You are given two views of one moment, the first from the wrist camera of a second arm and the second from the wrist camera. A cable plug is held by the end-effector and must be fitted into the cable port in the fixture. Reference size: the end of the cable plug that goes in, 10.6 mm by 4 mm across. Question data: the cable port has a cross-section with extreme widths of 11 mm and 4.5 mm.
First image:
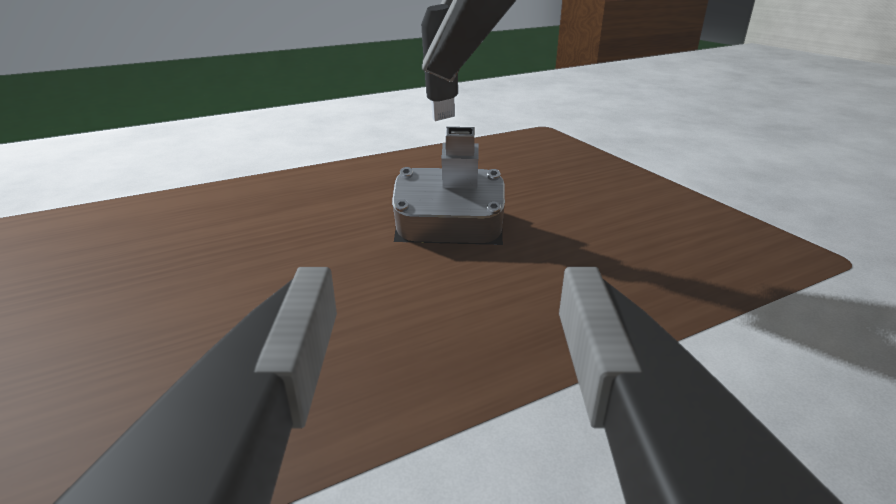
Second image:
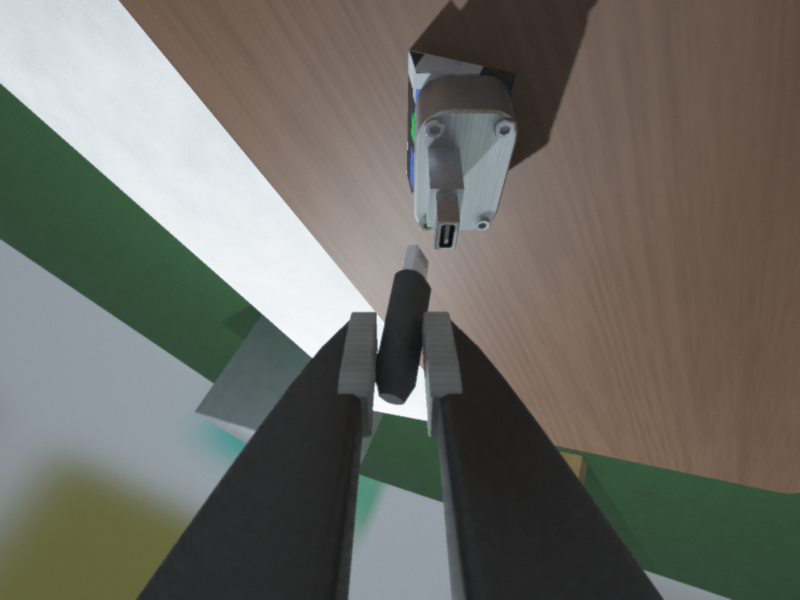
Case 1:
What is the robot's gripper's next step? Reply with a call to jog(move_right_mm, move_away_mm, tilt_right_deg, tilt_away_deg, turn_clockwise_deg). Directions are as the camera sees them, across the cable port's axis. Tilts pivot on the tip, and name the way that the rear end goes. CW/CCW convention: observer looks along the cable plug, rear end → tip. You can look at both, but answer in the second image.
jog(9.5, -7.2, 10, -1, 26)

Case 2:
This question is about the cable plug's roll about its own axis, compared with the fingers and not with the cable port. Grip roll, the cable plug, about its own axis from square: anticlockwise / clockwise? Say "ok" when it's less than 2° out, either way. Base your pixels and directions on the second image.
anticlockwise
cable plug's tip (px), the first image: (443, 117)
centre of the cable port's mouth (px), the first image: (460, 131)
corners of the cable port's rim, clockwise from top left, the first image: (448, 127), (472, 128), (472, 134), (448, 134)
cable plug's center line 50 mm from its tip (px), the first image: (437, 7)
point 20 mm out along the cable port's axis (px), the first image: (460, 95)
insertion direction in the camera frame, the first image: [0.02, 0.60, 0.80]
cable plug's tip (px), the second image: (418, 254)
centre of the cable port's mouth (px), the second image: (446, 236)
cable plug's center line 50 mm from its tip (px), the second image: (391, 399)
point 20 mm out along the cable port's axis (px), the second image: (451, 288)
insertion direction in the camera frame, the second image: [0.00, -0.84, 0.54]
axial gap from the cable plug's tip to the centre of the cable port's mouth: 0.6 mm
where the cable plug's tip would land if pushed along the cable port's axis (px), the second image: (418, 252)
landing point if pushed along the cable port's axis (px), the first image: (443, 118)

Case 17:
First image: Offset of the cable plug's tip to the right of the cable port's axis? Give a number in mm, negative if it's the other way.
-7.6

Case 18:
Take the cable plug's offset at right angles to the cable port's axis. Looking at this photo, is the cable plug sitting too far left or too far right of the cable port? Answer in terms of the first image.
It's sitting too far left.
